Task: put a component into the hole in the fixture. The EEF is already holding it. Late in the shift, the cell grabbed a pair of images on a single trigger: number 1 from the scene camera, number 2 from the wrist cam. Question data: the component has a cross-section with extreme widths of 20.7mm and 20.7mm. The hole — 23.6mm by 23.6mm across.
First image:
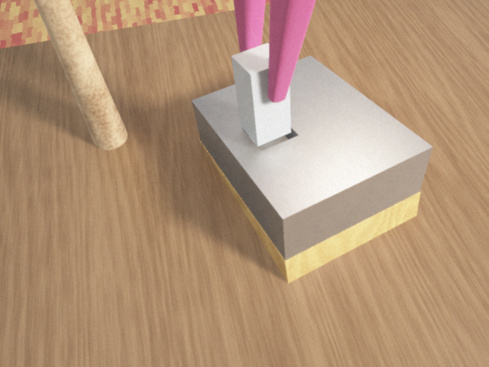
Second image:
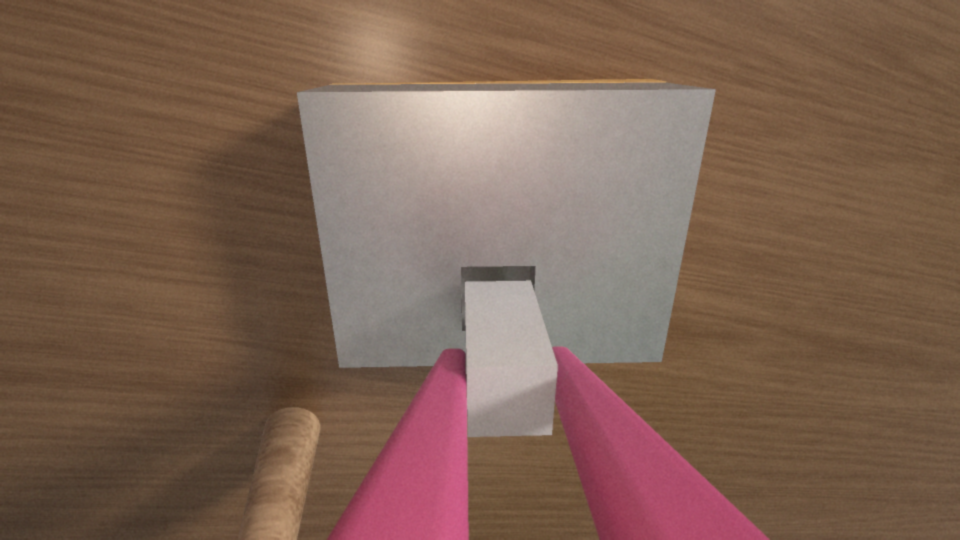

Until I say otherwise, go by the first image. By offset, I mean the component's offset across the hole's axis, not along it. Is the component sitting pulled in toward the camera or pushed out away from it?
Pulled in toward the camera, 1 mm.
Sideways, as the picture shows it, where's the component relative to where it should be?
Too far left
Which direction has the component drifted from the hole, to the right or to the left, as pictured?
It has drifted to the left.
